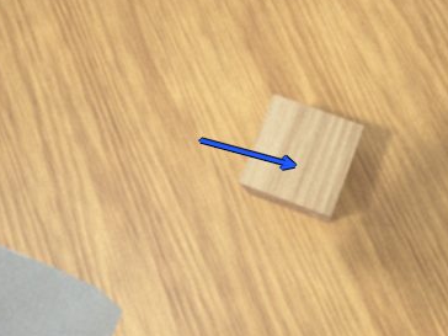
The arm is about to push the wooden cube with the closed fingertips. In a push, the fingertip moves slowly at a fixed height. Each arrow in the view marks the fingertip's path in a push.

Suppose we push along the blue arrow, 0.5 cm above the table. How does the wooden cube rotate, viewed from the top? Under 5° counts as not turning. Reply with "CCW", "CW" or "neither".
neither
